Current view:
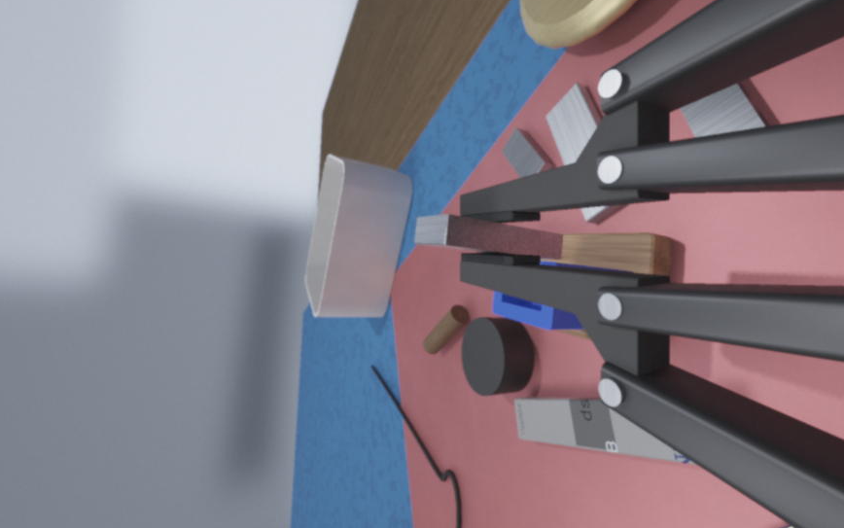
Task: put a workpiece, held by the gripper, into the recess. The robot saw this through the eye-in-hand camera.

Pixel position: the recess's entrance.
(521, 290)
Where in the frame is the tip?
(541, 246)
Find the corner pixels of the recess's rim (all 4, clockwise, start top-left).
(504, 271), (544, 276), (541, 311), (501, 301)
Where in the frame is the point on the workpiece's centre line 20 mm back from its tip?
(495, 239)
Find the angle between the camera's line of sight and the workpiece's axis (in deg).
46°
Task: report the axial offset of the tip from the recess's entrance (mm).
6.7 mm
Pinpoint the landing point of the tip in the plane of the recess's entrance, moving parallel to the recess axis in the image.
(555, 248)
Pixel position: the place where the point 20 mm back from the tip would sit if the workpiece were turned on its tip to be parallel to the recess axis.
(494, 239)
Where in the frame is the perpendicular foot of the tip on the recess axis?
(507, 289)
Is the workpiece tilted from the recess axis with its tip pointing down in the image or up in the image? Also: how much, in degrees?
0°
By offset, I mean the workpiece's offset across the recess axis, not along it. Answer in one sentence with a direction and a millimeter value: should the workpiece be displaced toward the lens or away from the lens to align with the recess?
It should be displaced 16.3 mm away from the lens.
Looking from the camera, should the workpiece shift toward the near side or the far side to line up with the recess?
Far side
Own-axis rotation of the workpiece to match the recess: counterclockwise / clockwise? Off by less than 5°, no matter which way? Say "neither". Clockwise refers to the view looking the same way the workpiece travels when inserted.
neither
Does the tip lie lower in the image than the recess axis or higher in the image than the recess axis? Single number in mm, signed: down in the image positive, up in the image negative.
-16.4
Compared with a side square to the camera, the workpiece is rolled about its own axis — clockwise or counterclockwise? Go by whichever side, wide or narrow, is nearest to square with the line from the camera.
counterclockwise
